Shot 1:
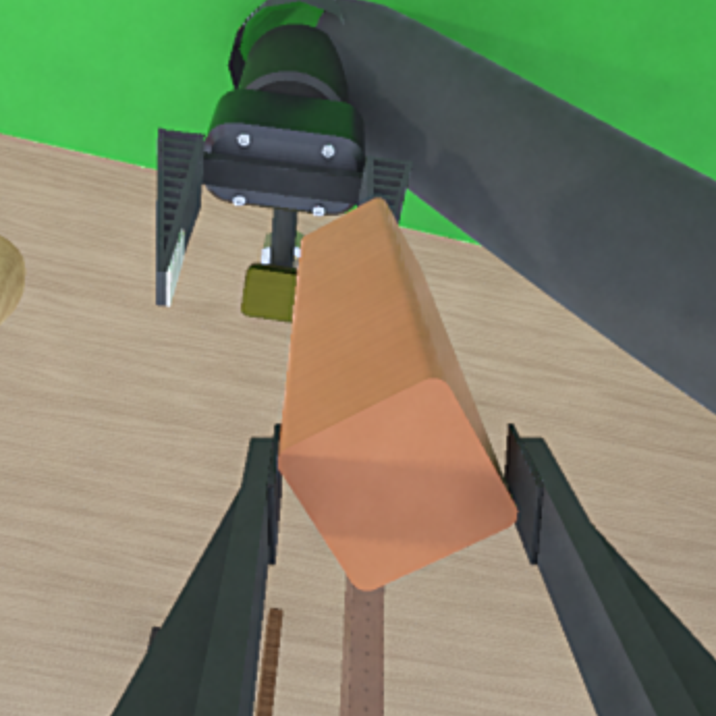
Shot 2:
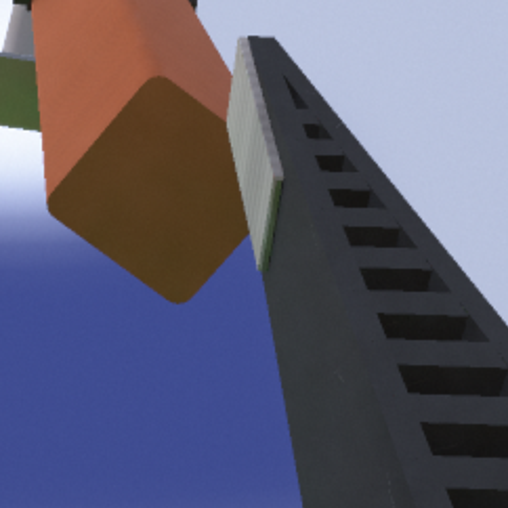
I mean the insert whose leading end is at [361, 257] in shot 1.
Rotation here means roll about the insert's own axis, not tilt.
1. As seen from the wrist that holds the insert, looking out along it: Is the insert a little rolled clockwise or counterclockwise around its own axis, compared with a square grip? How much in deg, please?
counterclockwise, 29°

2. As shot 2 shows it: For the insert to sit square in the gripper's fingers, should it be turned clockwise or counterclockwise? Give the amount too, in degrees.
counterclockwise, 29°

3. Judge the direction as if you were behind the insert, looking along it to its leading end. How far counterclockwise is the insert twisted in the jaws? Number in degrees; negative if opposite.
29

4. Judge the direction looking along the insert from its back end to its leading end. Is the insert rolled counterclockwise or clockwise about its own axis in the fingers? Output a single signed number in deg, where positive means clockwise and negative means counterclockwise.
-29
